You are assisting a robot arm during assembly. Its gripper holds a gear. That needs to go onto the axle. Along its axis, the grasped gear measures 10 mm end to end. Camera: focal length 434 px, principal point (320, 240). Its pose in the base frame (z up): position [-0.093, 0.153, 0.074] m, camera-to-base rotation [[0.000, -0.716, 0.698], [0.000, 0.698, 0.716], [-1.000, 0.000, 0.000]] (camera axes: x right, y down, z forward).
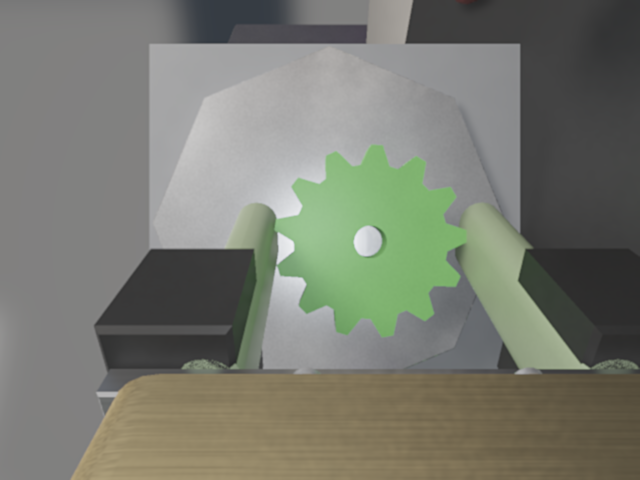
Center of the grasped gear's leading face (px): (366, 240)
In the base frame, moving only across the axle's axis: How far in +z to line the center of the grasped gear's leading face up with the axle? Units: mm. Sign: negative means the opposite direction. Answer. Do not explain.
2.2
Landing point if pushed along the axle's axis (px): (365, 240)
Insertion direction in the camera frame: [0.00, 0.00, 1.00]
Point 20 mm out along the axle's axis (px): (365, 241)
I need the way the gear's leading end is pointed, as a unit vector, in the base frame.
[0.72, 0.69, 0.02]
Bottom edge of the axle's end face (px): (358, 255)
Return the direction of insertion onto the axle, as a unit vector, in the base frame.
[0.70, 0.72, 0.00]
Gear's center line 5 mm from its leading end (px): (368, 241)
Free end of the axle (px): (358, 241)
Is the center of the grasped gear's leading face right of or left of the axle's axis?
Right
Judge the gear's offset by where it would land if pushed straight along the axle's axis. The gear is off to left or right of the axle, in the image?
Right
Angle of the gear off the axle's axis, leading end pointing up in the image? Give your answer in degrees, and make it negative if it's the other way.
1.8
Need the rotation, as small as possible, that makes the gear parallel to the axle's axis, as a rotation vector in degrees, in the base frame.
[-1, 1, 2]
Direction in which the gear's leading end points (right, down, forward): [-0.02, -0.03, 1.00]
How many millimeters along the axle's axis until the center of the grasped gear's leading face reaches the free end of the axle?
Can't tell exactly when looking along the axis: probably 0 to 13 mm. A side view would help.
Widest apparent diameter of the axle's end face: 29 px
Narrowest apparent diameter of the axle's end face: 28 px
